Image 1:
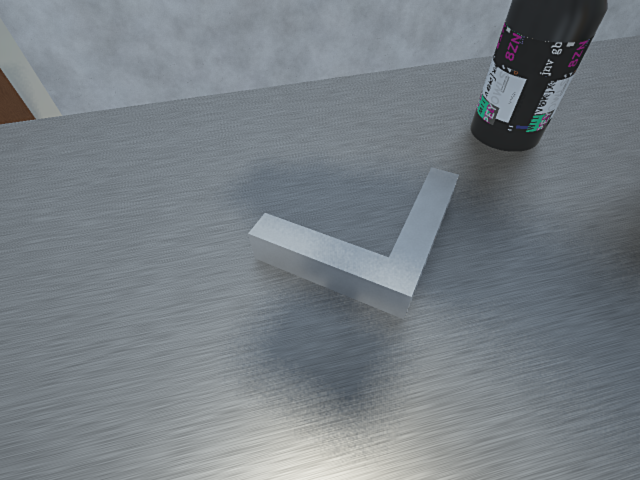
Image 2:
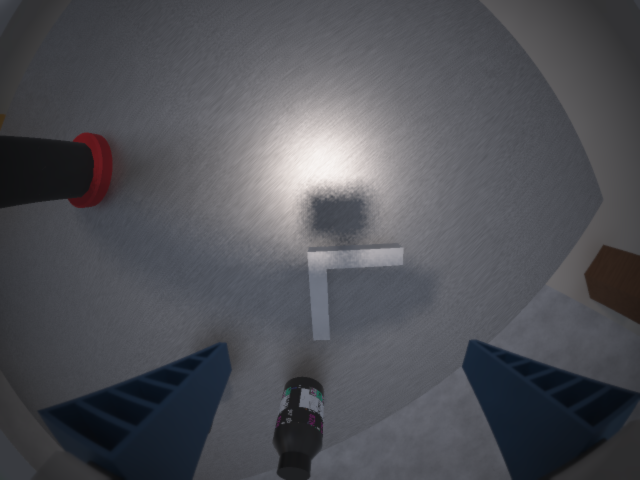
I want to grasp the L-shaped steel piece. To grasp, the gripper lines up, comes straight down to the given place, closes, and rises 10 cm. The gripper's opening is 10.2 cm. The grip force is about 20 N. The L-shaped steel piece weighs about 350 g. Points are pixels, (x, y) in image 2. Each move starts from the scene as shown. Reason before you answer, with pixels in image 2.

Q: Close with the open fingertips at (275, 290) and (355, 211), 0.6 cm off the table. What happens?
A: Way in: clear.
The fingers overlap it by 1.3 cm from their tips.
They meet a corner or a slope.
That's too steep for friction to hold.
Answer: It slips out as the fingers close.

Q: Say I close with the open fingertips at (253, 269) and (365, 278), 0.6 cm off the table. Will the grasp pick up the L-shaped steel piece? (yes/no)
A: Way in: clear.
The fingers overlap it by 1.4 cm from their tips.
Width at the pads: 1.5 cm
Once gripped, the pads press on it head-on.
Weight: about 350 g
Center of mass: (338, 278), 1.8 cm horizontally from the middle of where it's gripped
The pads can hold that.
Answer: yes
